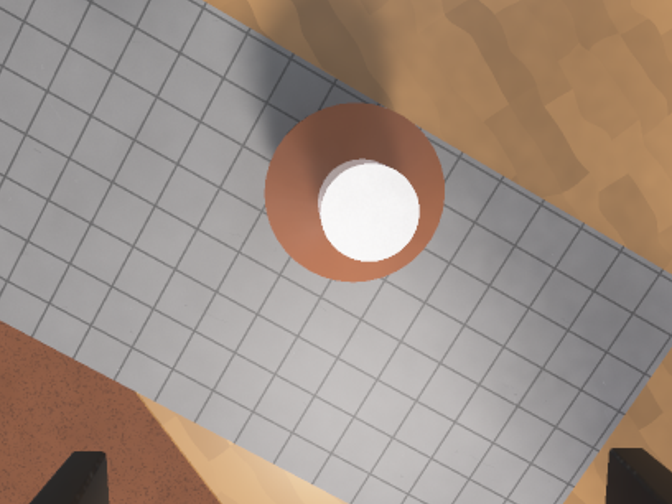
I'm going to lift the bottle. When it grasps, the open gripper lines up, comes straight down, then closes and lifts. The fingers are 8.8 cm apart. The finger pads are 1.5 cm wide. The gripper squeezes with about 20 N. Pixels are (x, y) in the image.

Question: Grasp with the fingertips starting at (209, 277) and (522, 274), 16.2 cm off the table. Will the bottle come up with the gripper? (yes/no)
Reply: no
